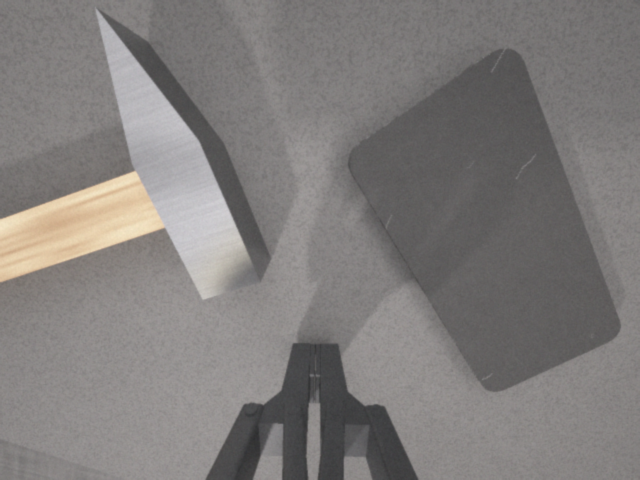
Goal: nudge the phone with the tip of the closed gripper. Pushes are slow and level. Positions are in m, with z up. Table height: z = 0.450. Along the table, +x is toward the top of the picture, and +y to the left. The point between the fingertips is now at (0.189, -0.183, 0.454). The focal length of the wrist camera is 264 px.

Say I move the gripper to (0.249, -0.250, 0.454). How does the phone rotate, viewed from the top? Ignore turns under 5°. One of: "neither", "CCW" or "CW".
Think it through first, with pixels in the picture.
The push goes from (315, 356) to (468, 245).
In the picture, it goes mostly right.
The center of mass is at (493, 252).
The push's line passes above the center of mass.
Pushing right, above the center of mass, turns it clockwise.
Answer: CW

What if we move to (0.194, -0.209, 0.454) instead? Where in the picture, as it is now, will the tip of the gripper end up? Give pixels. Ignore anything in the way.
(367, 348)

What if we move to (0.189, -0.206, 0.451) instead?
(359, 351)
